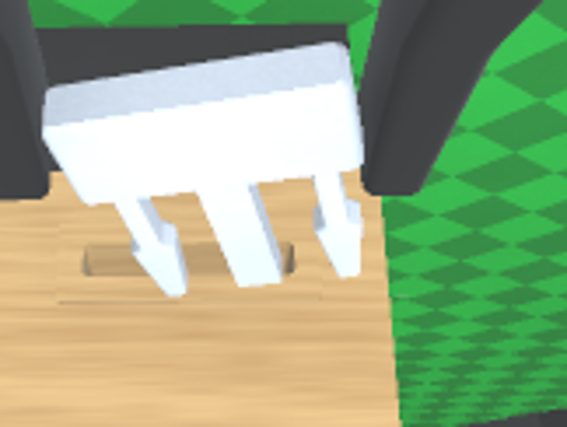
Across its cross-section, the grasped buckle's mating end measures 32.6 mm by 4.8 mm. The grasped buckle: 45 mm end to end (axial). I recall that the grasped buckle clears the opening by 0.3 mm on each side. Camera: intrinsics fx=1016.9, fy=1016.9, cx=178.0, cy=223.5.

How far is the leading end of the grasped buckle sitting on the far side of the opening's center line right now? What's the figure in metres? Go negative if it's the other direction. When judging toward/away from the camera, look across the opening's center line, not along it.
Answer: -0.0036
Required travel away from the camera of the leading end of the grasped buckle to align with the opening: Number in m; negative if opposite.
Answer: 0.0036
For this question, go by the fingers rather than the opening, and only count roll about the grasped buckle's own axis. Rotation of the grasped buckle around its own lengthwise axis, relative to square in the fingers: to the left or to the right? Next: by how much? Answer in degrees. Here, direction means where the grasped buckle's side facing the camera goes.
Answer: left, 1°
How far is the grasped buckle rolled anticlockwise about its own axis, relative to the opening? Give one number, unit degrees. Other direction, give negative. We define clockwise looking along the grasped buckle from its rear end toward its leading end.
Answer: 0
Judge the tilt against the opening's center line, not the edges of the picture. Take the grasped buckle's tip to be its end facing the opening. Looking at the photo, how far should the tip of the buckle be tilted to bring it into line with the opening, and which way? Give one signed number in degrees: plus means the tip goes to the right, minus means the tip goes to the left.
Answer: -14°
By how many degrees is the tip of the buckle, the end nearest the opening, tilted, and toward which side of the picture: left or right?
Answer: 14° to the right
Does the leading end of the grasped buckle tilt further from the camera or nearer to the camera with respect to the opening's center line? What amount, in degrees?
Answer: nearer, 9°
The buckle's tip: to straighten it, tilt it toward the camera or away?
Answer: Away, by 9°.
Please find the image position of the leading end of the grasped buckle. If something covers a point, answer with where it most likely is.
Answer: [260, 272]
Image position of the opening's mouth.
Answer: [188, 258]
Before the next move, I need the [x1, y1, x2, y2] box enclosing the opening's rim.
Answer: [82, 241, 295, 276]
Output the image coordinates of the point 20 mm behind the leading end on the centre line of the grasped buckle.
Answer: [232, 201]
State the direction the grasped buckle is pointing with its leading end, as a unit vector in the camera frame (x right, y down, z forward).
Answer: [0.25, 0.51, 0.82]
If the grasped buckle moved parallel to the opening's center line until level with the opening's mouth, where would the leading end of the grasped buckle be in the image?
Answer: [258, 284]
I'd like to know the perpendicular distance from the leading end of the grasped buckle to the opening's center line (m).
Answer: 0.0117 m
